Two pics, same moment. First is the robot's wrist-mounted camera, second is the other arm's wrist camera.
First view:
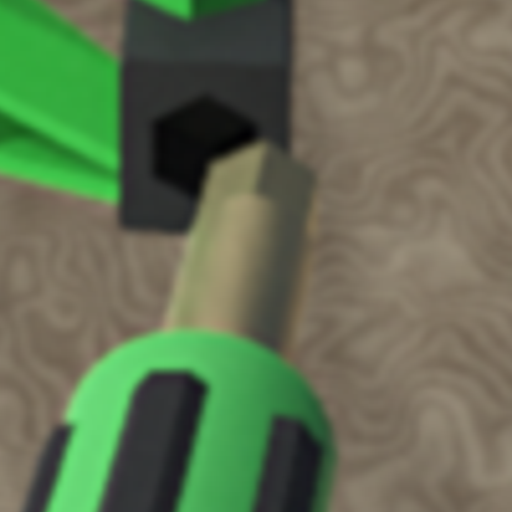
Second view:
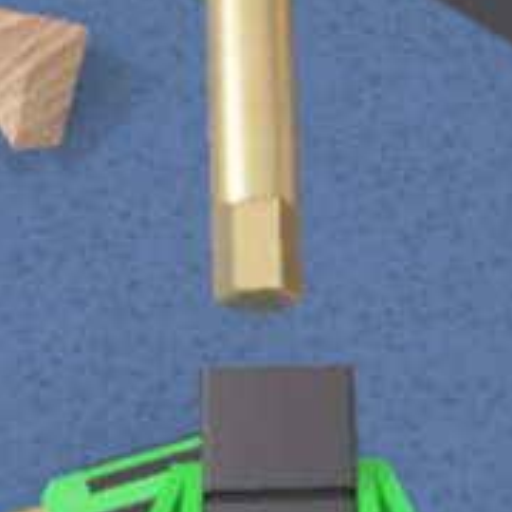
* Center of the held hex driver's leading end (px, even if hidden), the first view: (265, 194)
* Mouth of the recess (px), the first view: (204, 150)
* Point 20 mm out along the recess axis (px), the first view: (197, 267)
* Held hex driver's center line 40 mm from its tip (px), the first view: (199, 456)
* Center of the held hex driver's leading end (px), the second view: (258, 303)
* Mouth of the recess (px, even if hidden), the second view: (277, 388)
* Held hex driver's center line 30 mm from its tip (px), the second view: (250, 34)
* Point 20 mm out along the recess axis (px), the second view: (273, 204)
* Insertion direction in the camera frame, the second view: [0.04, 0.95, -0.31]
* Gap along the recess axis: 11.0 mm
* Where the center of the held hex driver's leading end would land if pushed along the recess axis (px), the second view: (260, 404)
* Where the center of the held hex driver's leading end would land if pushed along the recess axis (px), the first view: (267, 131)

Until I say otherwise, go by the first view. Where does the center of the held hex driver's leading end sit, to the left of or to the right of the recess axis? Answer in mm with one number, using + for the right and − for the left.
4.9

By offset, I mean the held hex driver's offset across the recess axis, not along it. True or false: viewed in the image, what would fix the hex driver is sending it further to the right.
False

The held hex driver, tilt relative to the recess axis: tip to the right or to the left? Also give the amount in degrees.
Right, 6°

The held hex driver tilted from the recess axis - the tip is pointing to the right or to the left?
Right

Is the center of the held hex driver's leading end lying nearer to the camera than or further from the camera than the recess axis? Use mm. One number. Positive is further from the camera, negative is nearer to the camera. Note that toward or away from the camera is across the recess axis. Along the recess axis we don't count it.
-1.8

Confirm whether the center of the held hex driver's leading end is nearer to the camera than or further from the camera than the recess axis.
Nearer
